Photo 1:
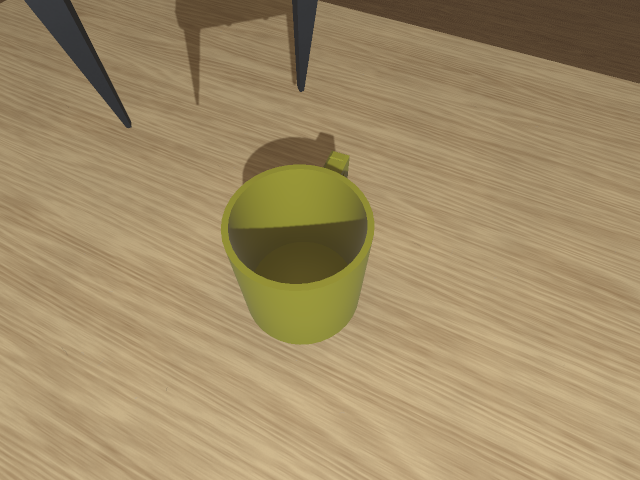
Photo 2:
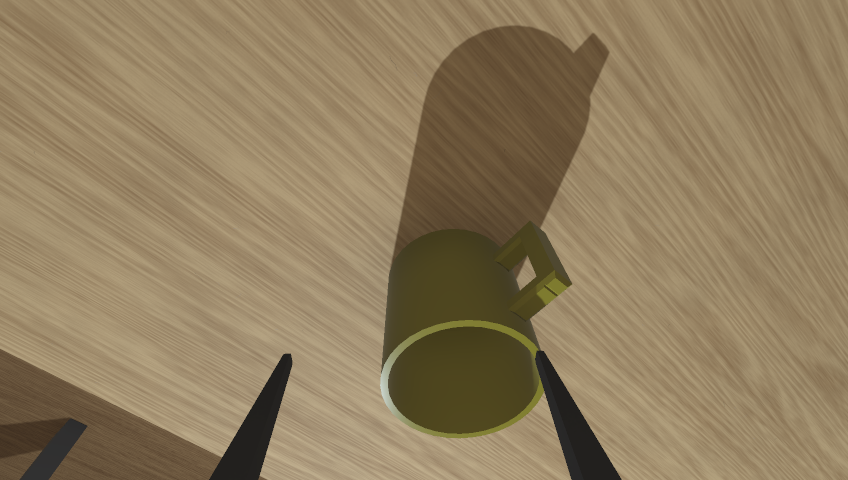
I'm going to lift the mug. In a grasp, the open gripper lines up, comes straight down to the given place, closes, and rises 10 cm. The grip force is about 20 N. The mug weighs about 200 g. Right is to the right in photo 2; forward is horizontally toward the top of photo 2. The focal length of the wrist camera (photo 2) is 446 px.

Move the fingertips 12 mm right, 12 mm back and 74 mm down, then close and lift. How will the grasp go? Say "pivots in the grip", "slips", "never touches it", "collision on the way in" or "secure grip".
collision on the way in

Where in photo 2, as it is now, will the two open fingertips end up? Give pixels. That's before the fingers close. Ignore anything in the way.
[354, 264] and [520, 263]
